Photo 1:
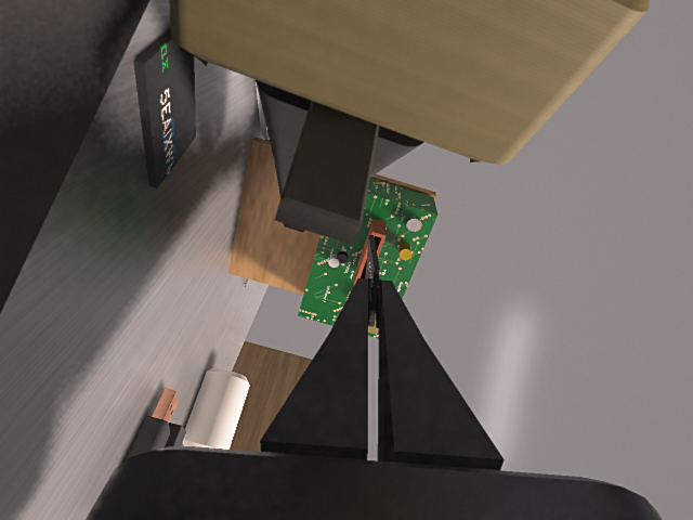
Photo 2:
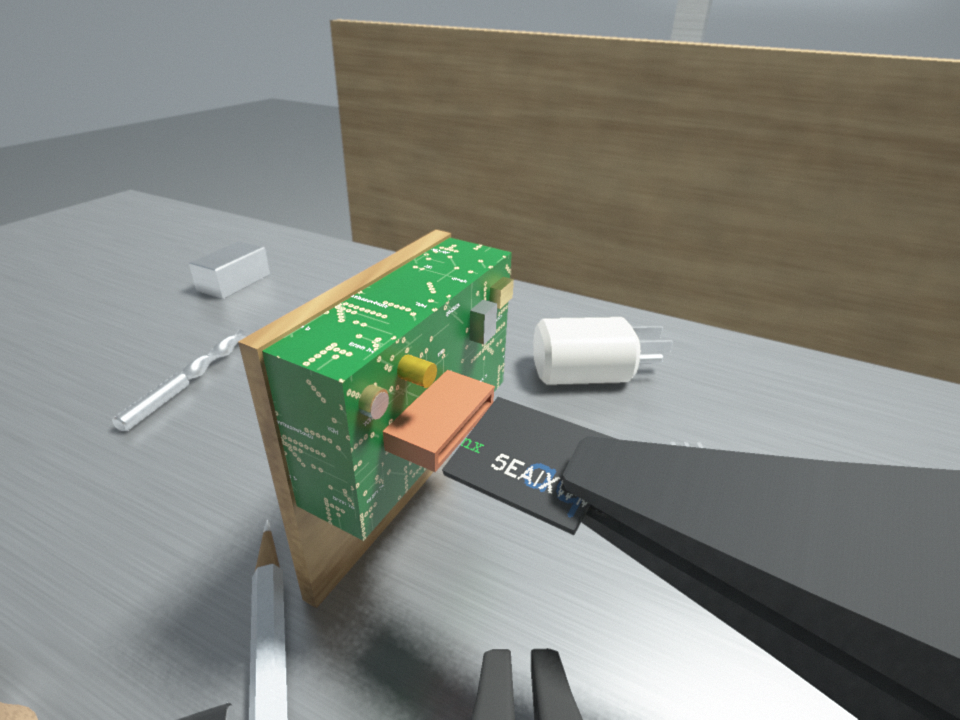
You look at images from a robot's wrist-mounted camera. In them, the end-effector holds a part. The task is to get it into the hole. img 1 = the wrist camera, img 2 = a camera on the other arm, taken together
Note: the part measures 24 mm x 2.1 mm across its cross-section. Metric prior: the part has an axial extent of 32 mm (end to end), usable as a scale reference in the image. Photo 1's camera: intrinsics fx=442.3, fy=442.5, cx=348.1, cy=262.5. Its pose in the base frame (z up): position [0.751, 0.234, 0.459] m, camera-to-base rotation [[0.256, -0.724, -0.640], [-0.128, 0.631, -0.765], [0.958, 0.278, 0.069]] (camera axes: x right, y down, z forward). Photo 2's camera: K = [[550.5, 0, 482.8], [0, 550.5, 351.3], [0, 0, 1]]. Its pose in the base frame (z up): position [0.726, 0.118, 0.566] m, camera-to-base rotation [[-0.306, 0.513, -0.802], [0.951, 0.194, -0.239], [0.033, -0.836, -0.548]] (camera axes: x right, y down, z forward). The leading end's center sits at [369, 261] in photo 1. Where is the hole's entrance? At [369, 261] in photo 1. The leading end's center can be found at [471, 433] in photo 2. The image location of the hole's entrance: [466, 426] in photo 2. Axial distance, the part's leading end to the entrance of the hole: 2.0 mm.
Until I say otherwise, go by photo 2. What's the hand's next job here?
Swing the part's tail end 7° away from the viewer, pivoting on its leading end. Twist it 13° clockwise, as seen from its tail end. Shift the part 1 mm toward the top of the picture and 1 mm away from the viewer. Then push it straight in.
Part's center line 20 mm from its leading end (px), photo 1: [372, 283]
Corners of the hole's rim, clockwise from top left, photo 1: [374, 235], [381, 237], [364, 285], [357, 283]
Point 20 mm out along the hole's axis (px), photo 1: [367, 286]
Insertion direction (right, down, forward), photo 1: [0.08, -0.49, 0.87]
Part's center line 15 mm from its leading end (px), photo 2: [527, 456]
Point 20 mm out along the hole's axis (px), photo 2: [544, 456]
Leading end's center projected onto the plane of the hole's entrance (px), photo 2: [464, 430]
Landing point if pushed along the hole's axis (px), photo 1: [369, 258]
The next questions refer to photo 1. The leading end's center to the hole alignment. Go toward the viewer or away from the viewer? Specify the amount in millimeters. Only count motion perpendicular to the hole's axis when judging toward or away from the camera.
1 mm away
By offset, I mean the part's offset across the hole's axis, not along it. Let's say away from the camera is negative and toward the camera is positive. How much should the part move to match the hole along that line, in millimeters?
-1 mm
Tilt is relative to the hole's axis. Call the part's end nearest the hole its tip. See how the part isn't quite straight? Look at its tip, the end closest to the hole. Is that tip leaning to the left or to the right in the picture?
Left
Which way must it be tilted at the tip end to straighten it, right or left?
right
